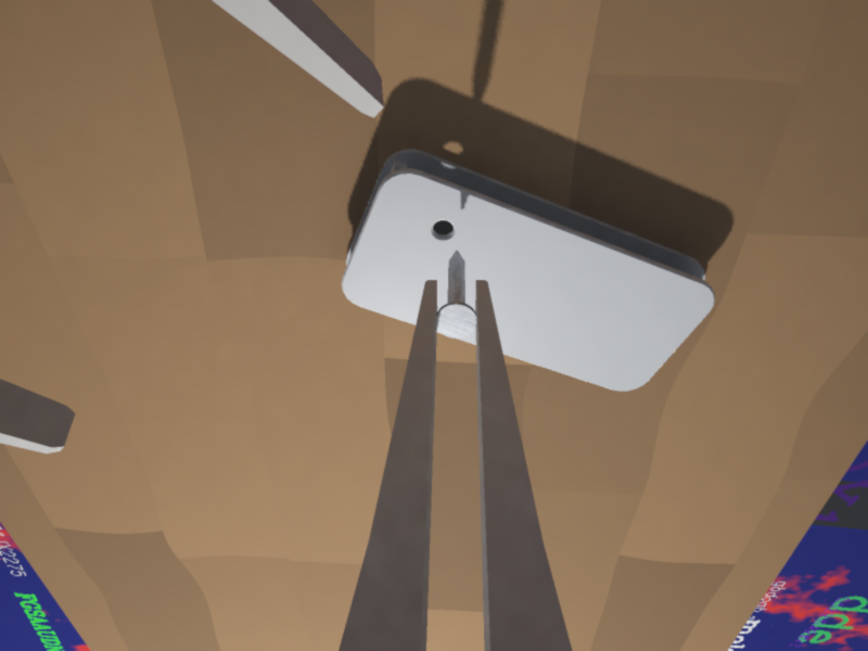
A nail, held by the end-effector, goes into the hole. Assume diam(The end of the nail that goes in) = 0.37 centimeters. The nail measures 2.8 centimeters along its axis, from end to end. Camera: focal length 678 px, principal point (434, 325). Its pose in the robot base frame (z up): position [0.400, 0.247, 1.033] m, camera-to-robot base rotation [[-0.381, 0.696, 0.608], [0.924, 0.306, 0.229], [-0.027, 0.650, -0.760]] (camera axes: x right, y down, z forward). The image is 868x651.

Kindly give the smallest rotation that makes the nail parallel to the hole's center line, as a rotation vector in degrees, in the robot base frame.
[-2, 5, 0]
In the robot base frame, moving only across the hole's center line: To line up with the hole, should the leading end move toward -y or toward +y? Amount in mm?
-y, 3.8 mm
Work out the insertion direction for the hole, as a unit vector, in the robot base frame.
[0.00, 0.00, -1.00]
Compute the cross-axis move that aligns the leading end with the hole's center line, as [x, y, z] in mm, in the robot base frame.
[-0.8, -3.8, 0.0]
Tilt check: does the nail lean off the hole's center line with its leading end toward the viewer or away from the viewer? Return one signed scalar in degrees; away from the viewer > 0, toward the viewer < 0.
5
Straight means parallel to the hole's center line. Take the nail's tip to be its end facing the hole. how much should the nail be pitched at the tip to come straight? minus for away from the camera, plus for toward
+5°
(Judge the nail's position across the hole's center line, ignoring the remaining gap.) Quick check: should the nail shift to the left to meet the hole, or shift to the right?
It should shift to the left.
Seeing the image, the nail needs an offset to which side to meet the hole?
The left
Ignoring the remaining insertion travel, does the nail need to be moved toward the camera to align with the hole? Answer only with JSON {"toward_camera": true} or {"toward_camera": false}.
{"toward_camera": true}
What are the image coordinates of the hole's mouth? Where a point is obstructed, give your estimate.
(443, 230)
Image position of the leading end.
(456, 251)
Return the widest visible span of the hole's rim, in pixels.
21 px
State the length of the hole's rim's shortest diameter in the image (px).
18 px
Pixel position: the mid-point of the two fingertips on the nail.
(456, 294)
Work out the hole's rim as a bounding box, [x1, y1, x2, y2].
[432, 221, 453, 238]
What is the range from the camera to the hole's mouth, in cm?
15.9 cm
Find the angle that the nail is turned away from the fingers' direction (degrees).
5°
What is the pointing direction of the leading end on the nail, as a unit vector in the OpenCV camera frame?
[0.03, -0.58, 0.81]
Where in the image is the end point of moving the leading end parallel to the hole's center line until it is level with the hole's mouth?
(456, 238)
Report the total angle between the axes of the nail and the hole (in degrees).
5°
